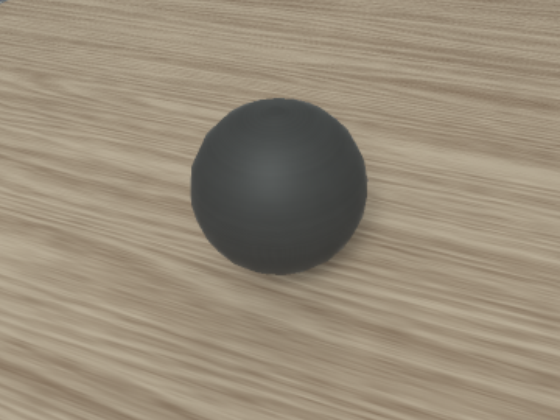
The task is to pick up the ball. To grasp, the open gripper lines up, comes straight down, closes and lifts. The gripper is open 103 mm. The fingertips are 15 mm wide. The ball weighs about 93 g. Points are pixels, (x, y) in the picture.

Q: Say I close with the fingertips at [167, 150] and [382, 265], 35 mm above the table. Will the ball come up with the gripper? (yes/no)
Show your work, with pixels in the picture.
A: Way in: clear.
The fingers overlap it by 31 mm from their tips.
Width at the pads: 64 mm
Once gripped, the pads press on it about 15° from head-on.
Weight: about 93 g
Center of mass: [279, 186], 12 mm horizontally from the middle of where it's gripped
The pads can hold that.
Answer: yes
